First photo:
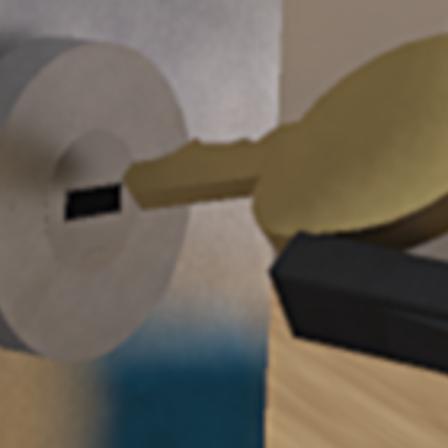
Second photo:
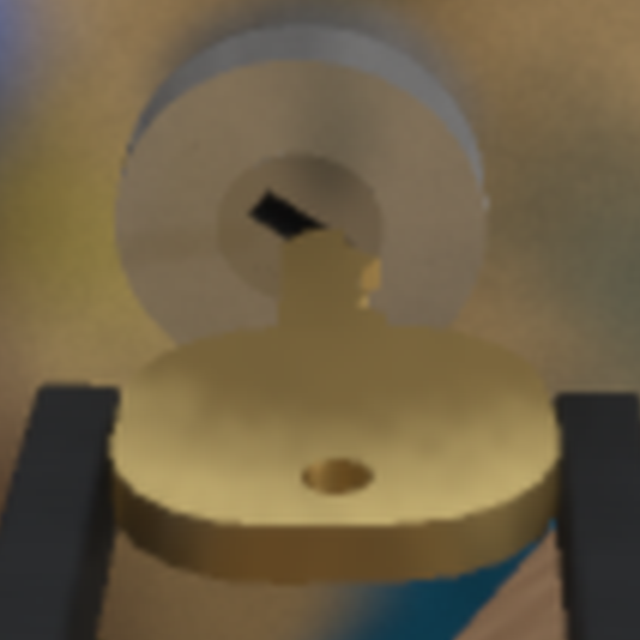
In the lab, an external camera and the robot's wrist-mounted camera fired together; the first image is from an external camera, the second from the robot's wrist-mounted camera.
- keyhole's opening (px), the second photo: (299, 228)
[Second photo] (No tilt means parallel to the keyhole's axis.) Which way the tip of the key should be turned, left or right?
It should be turned to the right.
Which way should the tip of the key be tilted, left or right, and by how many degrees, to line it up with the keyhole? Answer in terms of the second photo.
Right, 2 degrees
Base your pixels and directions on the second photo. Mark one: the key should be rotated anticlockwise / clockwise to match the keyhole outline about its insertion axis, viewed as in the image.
clockwise
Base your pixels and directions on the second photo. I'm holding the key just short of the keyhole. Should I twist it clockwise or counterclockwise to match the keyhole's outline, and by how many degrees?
Clockwise, 36 degrees.
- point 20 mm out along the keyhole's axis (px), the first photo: (268, 229)
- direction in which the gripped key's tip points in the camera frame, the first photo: [-0.74, 0.14, 0.66]
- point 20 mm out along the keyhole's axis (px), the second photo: (285, 396)
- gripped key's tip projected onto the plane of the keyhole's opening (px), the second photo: (331, 216)
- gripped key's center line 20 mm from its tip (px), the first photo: (294, 156)
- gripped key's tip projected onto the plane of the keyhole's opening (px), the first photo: (104, 174)
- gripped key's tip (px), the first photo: (132, 178)
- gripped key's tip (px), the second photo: (330, 241)
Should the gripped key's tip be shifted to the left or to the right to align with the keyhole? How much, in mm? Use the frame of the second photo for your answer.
2.5 mm left
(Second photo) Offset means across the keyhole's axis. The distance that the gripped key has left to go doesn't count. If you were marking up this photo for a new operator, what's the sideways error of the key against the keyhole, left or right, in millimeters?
Right, 2.5 mm
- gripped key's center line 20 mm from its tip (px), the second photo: (333, 349)
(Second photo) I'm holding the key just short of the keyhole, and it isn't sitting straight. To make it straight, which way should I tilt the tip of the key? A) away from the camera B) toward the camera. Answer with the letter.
B
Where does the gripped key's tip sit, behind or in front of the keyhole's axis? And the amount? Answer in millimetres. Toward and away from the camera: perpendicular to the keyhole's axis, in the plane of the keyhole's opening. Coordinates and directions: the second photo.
1.3 mm in front
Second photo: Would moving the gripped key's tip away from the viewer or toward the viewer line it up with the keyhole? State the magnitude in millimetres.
1.3 mm away
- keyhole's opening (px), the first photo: (93, 201)
